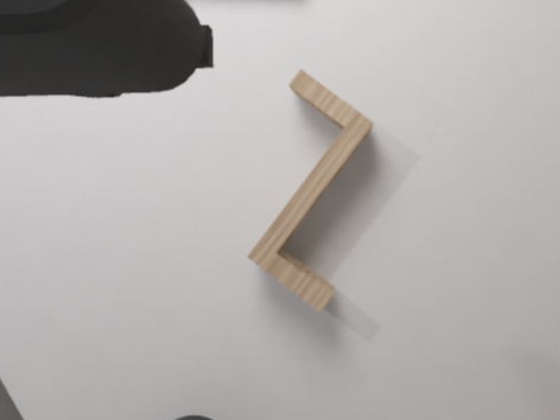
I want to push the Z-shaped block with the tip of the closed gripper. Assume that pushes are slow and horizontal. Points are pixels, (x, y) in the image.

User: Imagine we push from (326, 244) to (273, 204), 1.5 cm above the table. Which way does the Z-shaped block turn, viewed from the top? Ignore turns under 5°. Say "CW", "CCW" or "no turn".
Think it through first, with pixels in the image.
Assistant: In the image, it goes mostly left.
The center of mass is at (312, 189).
The push's line passes below the center of mass.
Pushing left, below the center of mass, turns it clockwise.
Answer: CW
